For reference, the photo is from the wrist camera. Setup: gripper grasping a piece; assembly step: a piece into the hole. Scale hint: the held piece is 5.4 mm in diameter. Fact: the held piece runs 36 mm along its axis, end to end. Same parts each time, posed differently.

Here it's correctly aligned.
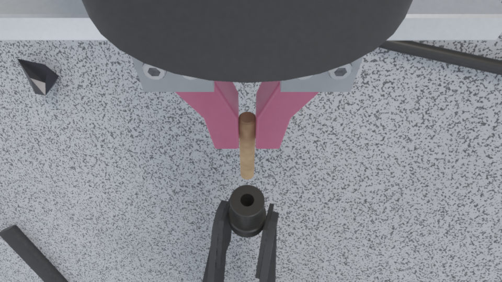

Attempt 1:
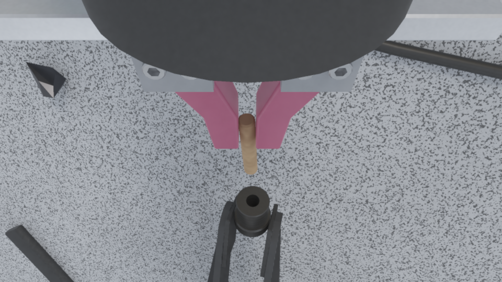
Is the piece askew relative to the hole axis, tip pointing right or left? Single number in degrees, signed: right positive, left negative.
+3

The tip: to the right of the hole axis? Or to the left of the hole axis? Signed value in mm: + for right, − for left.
-1.2

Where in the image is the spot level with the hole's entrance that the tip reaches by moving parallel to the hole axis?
(250, 199)

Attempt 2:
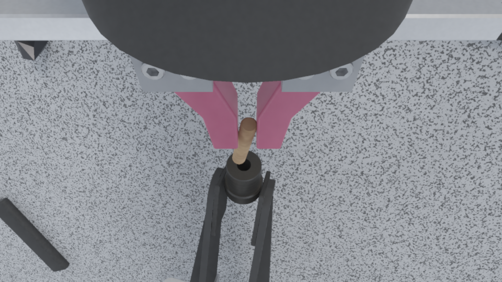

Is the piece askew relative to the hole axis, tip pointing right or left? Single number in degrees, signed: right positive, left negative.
-5

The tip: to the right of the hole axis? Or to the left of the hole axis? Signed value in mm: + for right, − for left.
-2.2

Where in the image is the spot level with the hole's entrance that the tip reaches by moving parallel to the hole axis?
(238, 172)

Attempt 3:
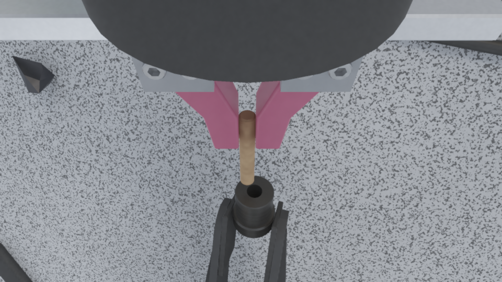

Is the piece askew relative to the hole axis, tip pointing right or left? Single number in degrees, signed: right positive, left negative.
0

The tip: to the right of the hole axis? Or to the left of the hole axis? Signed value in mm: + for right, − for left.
-3.0

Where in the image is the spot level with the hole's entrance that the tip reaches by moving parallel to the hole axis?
(247, 189)

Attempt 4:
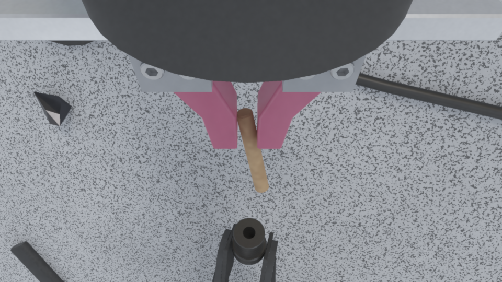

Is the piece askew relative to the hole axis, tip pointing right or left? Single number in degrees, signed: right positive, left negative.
+12

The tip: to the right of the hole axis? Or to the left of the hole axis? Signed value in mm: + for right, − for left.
+4.7

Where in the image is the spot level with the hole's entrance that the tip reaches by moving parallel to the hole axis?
(258, 232)

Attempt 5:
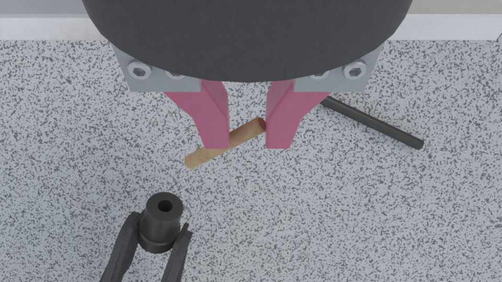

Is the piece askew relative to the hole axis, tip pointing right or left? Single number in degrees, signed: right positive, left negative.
-31

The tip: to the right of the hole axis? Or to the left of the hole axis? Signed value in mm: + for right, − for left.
+4.6

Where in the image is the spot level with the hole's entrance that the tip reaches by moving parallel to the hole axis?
(175, 209)
